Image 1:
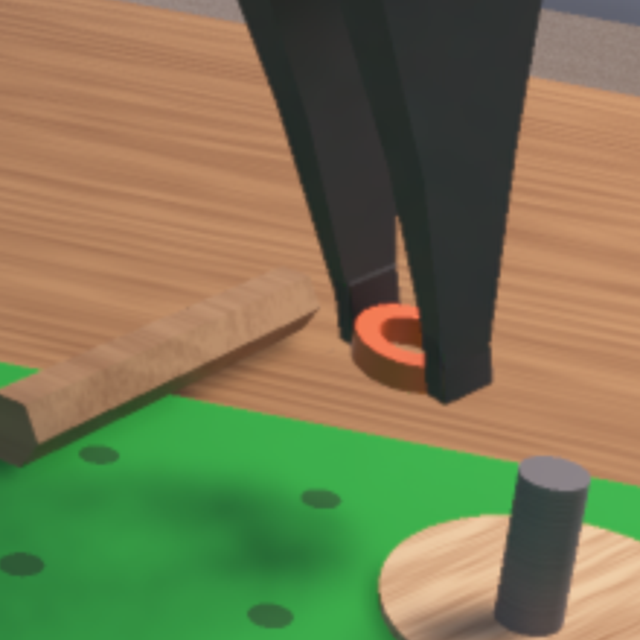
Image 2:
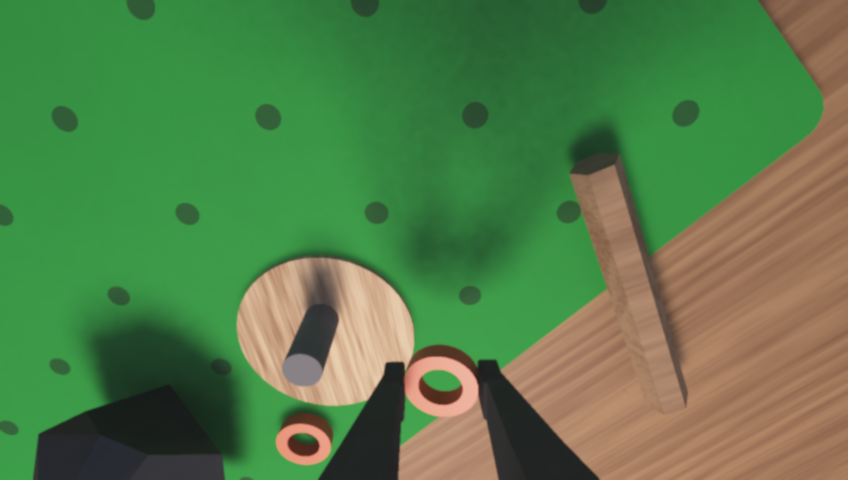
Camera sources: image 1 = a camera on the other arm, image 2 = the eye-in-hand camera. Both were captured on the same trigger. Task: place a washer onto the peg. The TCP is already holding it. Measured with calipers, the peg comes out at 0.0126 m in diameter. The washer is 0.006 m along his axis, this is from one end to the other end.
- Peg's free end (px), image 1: [554, 472]
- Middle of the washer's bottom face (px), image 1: [406, 362]
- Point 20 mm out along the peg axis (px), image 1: [573, 367]
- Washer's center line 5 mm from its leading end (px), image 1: [412, 340]
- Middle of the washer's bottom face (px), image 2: [442, 373]
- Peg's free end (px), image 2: [302, 370]
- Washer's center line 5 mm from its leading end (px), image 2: [440, 385]
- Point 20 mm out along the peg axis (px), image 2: [283, 419]
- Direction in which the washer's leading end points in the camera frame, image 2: [0.15, -0.39, 0.91]
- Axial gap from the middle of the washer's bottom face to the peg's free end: 1.6 mm
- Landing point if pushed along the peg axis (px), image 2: [442, 370]
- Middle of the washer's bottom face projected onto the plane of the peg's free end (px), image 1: [405, 370]

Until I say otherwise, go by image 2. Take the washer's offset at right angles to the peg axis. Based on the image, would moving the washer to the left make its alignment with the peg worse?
No

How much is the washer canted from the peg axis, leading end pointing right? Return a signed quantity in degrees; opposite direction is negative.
8

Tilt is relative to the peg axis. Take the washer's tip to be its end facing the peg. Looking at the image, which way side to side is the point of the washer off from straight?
Right

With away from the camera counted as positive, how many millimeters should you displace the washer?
8.7 mm
